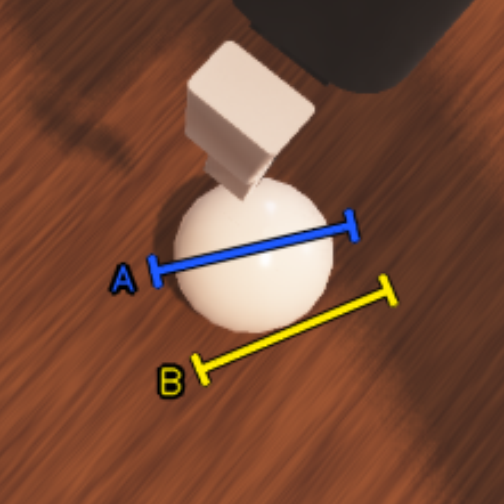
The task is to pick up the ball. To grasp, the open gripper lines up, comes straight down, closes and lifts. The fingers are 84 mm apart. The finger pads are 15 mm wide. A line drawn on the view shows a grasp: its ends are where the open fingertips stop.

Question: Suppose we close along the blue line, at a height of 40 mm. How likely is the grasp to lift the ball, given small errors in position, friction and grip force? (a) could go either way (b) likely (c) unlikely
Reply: b
